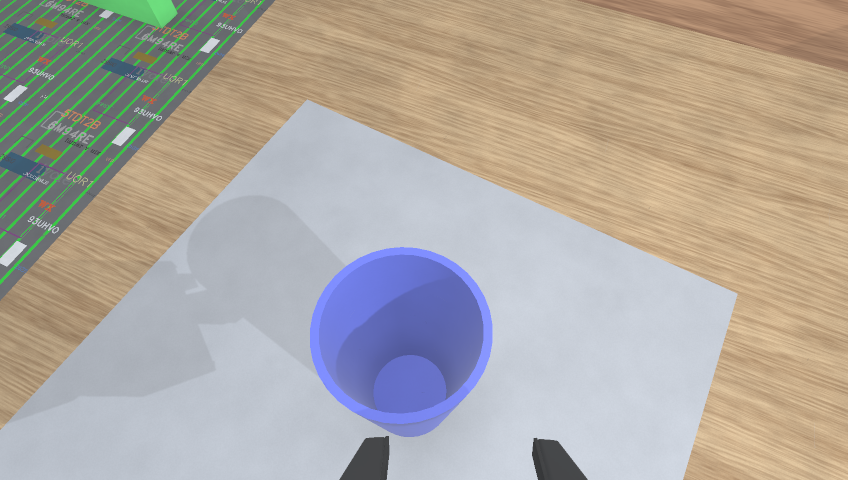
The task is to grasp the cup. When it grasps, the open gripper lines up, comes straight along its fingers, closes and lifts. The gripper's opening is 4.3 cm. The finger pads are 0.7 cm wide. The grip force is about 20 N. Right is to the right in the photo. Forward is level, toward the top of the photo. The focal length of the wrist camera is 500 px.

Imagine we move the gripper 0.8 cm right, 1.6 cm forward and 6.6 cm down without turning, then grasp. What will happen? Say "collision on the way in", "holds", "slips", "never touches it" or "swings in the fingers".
collision on the way in
